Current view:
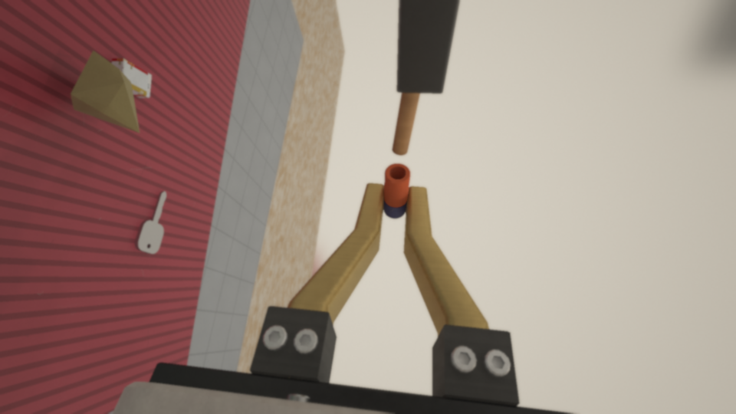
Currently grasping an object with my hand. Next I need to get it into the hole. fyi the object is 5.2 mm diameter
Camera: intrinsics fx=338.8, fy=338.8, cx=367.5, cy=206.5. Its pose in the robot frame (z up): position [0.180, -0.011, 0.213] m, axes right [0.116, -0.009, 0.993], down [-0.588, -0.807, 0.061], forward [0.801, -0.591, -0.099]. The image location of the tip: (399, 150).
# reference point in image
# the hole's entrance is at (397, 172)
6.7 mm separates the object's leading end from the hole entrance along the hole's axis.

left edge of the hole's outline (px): (389, 172)
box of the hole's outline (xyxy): [389, 166, 406, 179]
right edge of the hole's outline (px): (406, 173)
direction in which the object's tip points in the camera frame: [-0.08, 0.64, 0.76]
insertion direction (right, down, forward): [0.03, 0.52, 0.85]
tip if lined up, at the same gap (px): (398, 159)
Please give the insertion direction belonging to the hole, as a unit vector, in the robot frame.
[0.38, -0.92, -0.03]
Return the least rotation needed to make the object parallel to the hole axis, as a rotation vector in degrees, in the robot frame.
[-4, -2, 9]
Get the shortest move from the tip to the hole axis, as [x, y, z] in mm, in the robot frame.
[-3.6, -1.5, -0.1]
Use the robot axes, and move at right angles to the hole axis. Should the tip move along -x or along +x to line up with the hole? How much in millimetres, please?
3.6 mm -x
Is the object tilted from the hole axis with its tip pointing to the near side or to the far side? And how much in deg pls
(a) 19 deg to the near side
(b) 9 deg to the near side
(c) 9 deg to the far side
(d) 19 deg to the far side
b
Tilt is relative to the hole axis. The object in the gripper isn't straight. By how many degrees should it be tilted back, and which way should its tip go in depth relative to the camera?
9°, tip away from the camera
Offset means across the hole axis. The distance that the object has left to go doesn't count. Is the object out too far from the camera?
Yes
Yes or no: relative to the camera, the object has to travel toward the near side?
Yes
